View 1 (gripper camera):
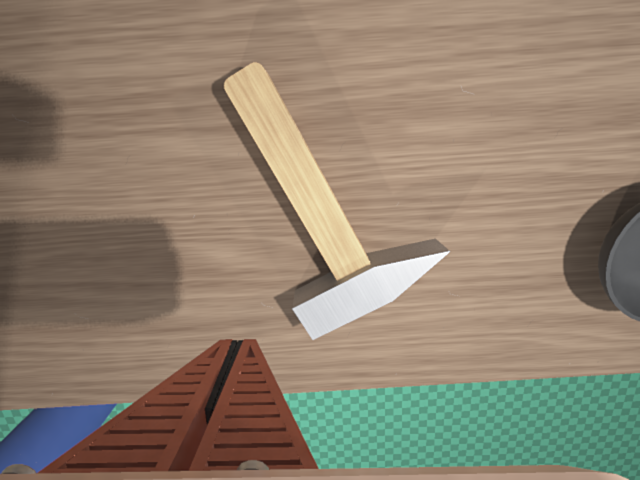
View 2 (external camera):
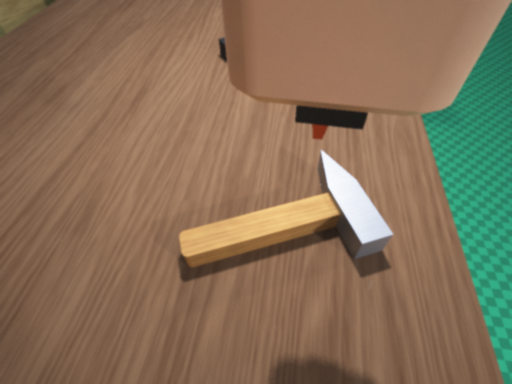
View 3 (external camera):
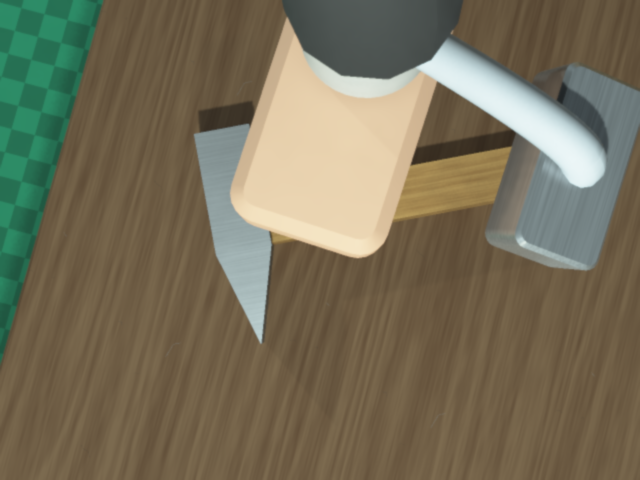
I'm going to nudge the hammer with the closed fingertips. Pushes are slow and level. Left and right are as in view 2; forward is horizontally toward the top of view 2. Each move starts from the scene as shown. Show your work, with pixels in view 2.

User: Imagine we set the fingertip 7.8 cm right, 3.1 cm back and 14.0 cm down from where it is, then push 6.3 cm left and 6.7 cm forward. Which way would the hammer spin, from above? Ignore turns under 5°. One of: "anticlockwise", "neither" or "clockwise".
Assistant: Center of mass: [341, 208]
Path: [391, 281] to [309, 217]
Looking along the push, its line passes 3.1 cm left of the center of mass.
Pushing on the left turns it clockwise.
Answer: clockwise

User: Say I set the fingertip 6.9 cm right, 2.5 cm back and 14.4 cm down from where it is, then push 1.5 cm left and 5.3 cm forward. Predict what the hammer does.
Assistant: Center of mass: [341, 208]
Path: [377, 276] to [349, 225]
The line of the push goes through the center of mass.
That leaves almost no lever to turn it.
Answer: It slides along with almost no turn.

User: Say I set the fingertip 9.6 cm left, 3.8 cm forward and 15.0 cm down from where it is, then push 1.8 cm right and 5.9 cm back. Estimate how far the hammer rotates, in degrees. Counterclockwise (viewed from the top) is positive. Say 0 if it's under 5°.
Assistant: Center of mass: [341, 208]
Path: [200, 222] to [212, 276]
Looking along the push, its line passes 14.1 cm right of the center of mass.
Pushing on the right turns it counterclockwise.
Answer: 21
